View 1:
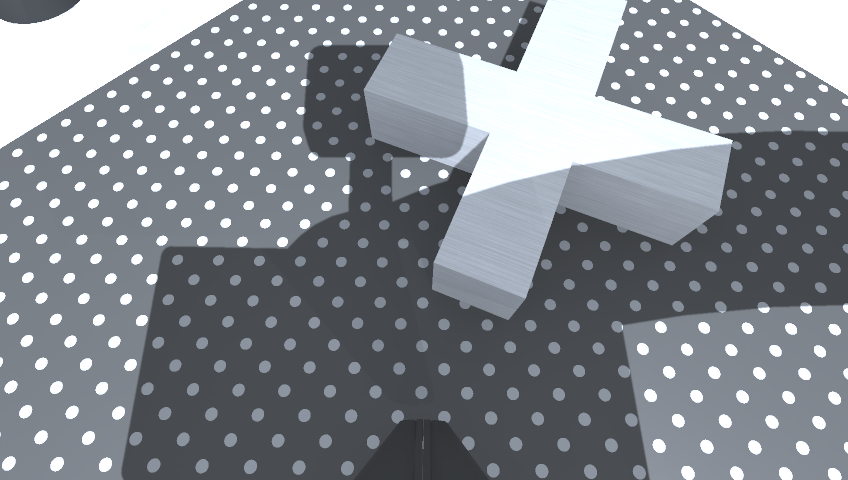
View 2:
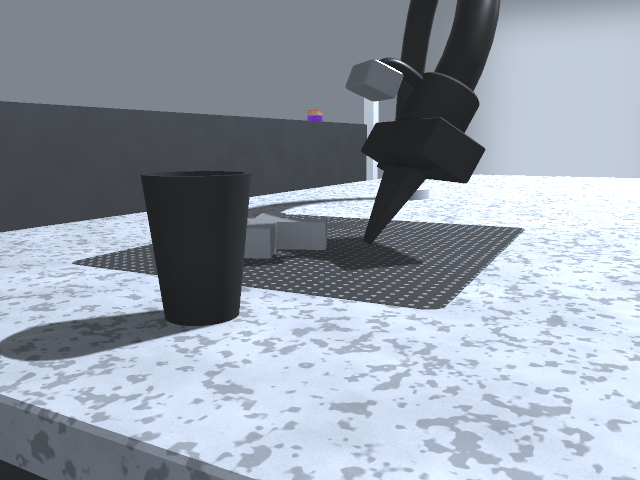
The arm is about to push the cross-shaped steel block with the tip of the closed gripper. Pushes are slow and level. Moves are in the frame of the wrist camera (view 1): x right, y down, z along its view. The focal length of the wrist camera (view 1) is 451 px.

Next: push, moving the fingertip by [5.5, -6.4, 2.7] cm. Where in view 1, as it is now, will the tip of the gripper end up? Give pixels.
[586, 201]

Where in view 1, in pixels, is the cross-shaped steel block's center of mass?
[533, 138]

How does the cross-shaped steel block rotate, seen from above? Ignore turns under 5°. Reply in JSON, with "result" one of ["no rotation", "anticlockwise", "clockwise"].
{"result": "anticlockwise"}

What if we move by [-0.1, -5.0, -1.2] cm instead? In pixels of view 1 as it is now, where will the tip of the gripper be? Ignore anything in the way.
[420, 247]

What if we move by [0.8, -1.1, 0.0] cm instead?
[451, 384]
